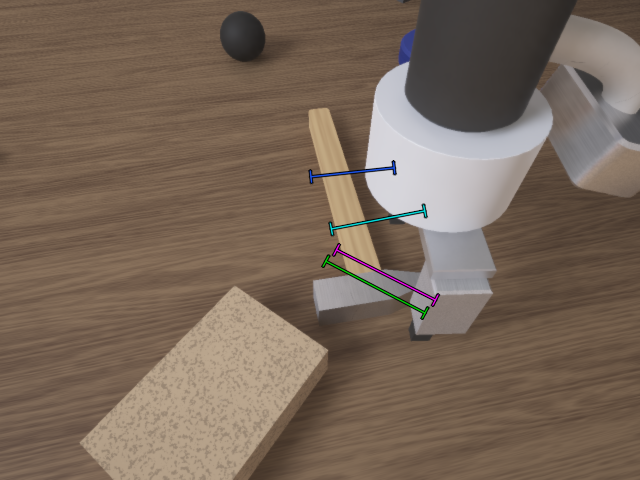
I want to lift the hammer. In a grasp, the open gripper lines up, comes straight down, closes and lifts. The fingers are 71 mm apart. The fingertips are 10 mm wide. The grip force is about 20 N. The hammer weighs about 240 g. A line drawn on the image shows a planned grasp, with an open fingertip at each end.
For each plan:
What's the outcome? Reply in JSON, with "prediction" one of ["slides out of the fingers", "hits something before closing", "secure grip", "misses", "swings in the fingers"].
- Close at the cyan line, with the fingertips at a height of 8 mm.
{"prediction": "swings in the fingers"}
